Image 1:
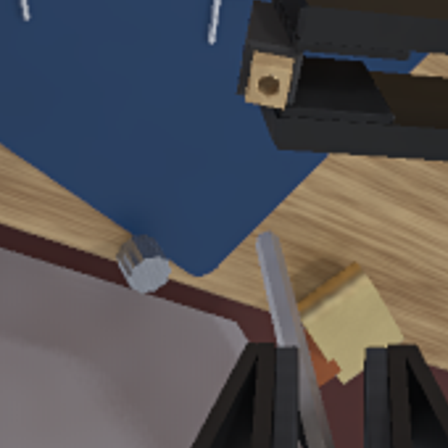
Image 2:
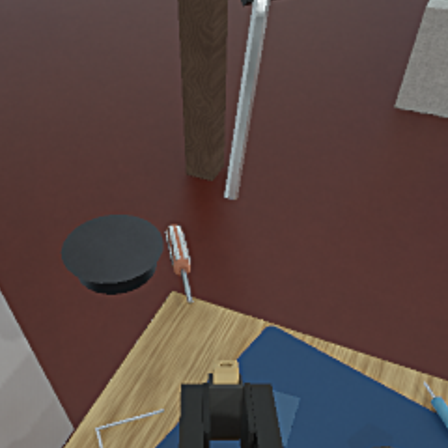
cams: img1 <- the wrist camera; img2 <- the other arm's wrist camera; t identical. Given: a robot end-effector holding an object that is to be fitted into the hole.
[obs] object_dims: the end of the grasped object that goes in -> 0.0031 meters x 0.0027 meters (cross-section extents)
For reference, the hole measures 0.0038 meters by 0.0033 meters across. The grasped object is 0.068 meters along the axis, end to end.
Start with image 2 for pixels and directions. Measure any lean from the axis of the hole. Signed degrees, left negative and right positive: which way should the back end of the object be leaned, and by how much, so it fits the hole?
-7°

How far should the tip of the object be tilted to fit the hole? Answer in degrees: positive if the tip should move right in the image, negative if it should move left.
+7°

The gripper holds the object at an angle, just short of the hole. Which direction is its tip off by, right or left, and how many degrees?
Left, 7 degrees

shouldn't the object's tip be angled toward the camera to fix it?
yes

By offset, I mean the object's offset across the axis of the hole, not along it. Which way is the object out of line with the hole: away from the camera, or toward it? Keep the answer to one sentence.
It is out of line toward the camera.

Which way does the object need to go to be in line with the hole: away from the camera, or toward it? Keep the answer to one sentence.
It needs to go away from the camera.
